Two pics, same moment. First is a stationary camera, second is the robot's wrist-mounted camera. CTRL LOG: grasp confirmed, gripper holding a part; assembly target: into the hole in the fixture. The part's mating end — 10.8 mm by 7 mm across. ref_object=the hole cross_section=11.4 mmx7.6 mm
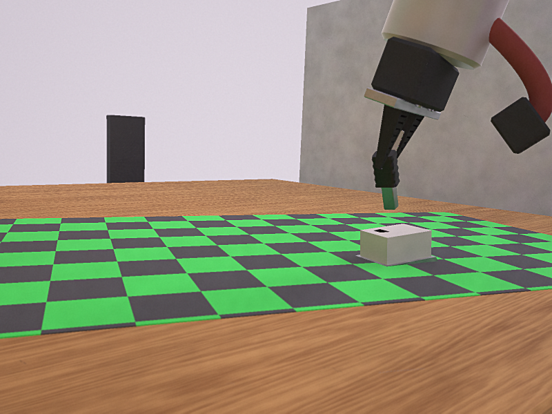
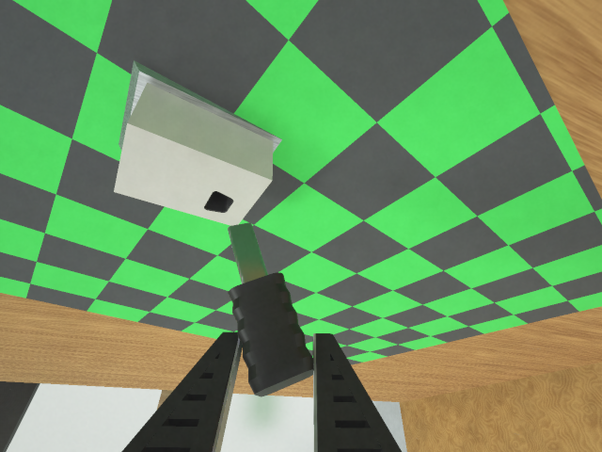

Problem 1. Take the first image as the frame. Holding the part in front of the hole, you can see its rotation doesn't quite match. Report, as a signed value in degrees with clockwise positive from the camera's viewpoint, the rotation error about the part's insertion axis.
-35 degrees
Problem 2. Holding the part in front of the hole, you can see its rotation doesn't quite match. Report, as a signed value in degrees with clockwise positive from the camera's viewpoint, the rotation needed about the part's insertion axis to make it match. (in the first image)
+35 degrees
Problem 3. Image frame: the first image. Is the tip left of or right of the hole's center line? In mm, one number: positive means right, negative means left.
6.9
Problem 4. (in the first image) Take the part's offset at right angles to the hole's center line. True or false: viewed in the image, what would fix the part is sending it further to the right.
False
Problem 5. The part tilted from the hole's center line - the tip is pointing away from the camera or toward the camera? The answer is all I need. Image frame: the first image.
Away
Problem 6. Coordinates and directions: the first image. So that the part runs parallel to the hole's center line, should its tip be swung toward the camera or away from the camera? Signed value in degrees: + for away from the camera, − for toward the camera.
-16
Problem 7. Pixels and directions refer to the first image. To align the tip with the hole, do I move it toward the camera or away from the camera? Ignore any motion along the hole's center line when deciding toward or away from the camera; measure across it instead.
Away
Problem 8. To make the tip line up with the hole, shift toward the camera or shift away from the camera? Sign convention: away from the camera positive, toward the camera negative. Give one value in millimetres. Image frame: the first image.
14.3
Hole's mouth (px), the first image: [380, 231]
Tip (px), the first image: [390, 207]
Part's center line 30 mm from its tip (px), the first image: [385, 170]
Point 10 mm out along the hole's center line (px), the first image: [381, 218]
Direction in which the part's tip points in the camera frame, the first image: [0.19, 0.90, 0.40]
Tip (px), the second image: [242, 232]
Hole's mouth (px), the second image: [219, 203]
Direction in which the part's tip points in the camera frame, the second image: [-0.36, -0.78, 0.51]
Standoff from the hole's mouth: 20.7 mm
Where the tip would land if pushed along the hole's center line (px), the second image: [246, 182]
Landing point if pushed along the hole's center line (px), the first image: [390, 235]
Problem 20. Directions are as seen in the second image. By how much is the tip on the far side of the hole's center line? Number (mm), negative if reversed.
-13.5
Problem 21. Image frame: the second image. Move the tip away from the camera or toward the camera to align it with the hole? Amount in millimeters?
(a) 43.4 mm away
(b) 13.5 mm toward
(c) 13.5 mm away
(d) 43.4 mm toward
c
